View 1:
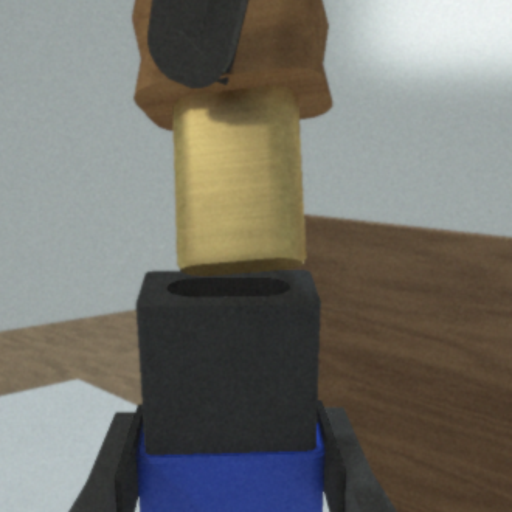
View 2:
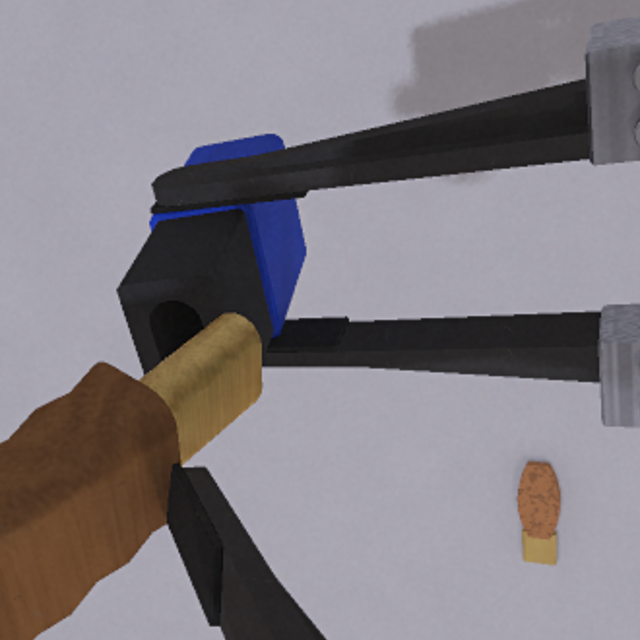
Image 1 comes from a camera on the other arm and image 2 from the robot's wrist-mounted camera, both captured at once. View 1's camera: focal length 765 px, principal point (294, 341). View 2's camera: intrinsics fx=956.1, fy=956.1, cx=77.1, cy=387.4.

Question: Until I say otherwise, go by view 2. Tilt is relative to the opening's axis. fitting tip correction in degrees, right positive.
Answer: -24
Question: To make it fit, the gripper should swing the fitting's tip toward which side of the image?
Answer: Left
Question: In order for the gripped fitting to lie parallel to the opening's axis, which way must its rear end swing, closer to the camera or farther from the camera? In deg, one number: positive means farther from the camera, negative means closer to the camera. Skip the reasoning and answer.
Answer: -18
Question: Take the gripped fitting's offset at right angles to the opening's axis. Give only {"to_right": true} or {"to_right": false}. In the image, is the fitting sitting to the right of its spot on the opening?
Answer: {"to_right": true}
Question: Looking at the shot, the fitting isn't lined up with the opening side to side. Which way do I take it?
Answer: Left
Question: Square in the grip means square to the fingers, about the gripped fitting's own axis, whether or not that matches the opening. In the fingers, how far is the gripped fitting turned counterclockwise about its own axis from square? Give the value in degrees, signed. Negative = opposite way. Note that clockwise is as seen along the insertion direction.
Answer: +17
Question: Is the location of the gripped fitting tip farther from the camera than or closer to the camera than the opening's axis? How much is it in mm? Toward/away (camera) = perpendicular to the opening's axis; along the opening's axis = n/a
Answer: closer, 8 mm
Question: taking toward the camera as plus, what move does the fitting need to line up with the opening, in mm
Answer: -8 mm
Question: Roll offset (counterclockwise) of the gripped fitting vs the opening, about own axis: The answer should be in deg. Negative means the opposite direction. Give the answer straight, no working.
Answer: -15
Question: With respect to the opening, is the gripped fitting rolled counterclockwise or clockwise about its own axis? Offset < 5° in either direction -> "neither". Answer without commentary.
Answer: clockwise
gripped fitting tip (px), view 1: (241, 267)
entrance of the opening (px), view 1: (228, 286)
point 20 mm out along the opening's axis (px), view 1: (227, 157)
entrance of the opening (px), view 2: (183, 348)
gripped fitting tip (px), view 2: (242, 356)
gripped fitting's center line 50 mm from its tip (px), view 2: (9, 548)
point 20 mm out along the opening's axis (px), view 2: (151, 417)
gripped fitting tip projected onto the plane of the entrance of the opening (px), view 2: (250, 333)
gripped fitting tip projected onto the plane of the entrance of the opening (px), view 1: (242, 314)
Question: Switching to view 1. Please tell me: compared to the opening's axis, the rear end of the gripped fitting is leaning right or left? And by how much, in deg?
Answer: left, 1°
